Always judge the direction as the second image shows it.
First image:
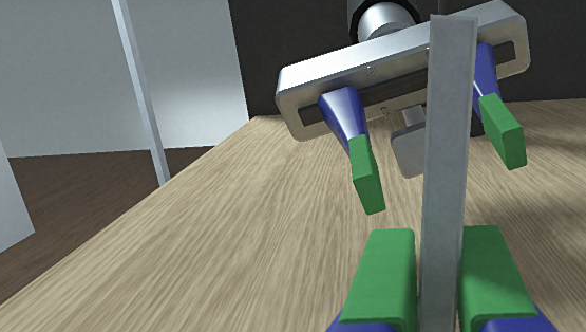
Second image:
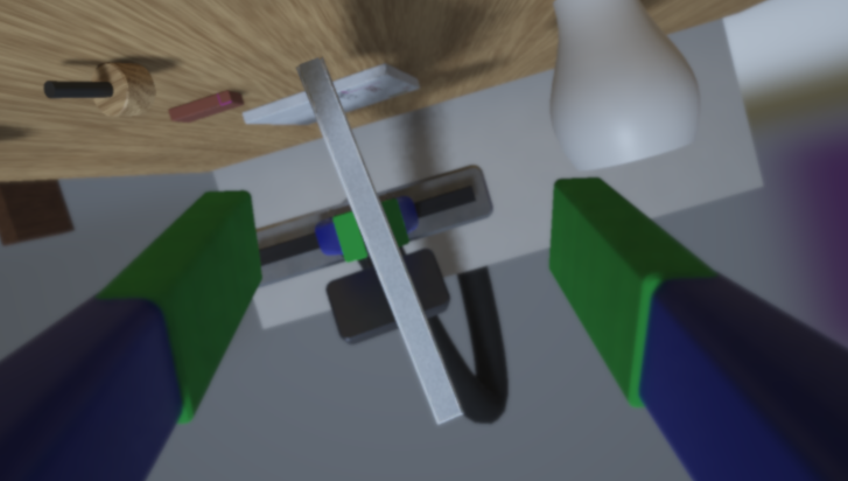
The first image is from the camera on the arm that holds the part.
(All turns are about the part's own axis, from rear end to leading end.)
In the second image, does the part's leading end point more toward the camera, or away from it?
toward
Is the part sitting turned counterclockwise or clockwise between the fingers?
counterclockwise
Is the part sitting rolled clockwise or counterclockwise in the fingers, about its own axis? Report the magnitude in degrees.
counterclockwise, 5°
